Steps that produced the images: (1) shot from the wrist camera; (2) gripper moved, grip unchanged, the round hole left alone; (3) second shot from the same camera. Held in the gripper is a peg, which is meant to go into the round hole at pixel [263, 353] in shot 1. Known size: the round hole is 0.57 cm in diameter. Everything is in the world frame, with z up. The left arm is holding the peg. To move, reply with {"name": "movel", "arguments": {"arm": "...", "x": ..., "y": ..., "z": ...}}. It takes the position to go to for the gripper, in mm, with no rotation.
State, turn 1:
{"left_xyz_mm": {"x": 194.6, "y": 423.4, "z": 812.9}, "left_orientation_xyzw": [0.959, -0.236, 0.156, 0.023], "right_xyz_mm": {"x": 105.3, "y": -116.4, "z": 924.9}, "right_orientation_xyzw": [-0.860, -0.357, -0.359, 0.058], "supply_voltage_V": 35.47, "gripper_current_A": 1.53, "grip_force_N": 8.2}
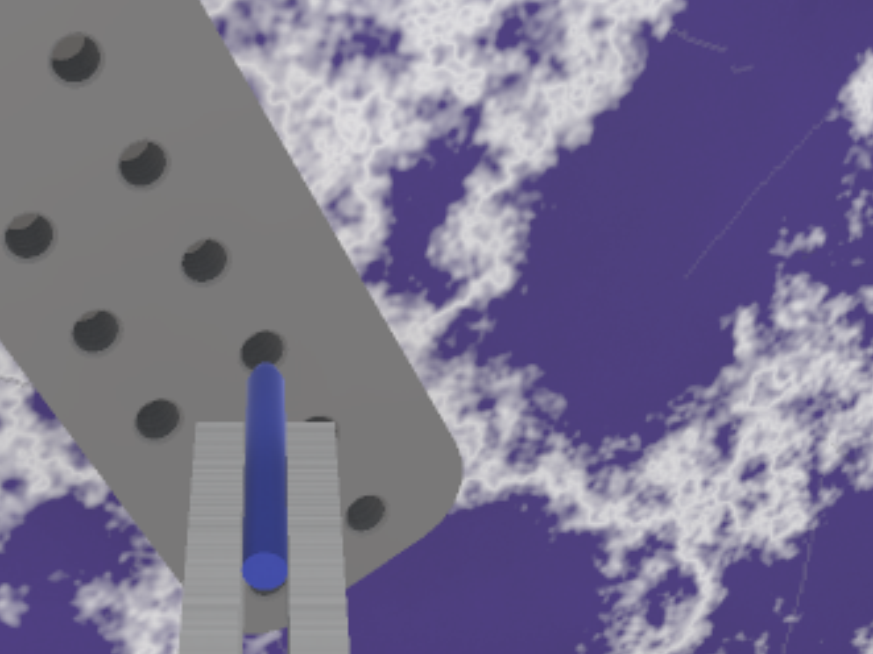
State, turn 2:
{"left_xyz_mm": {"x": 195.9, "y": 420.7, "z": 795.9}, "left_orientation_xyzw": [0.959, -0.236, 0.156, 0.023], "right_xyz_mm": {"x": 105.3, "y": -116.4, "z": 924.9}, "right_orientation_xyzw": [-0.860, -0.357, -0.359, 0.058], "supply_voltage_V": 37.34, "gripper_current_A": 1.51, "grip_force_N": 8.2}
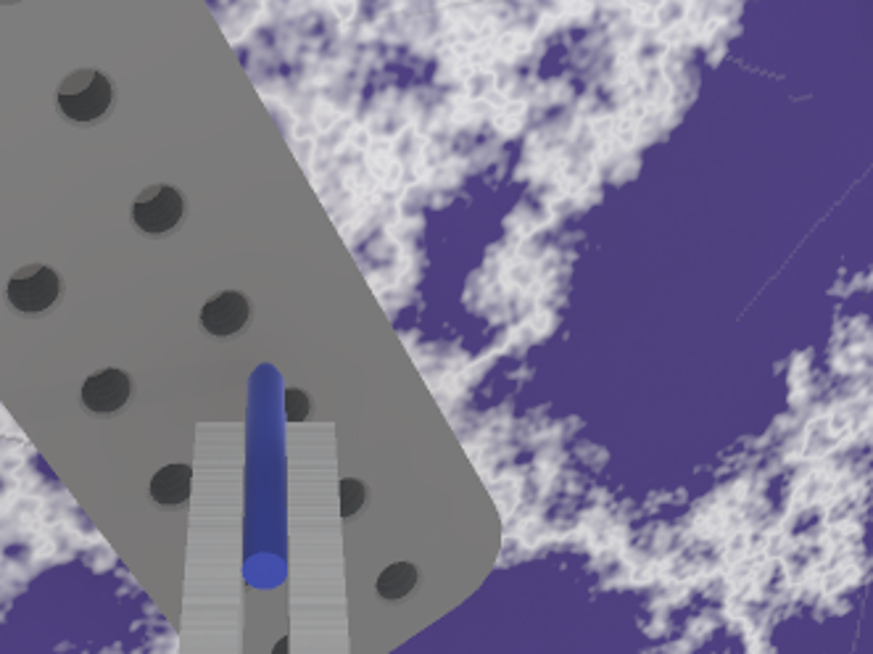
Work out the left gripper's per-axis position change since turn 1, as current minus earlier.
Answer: {"x": 1.3, "y": -2.7, "z": -17.0}
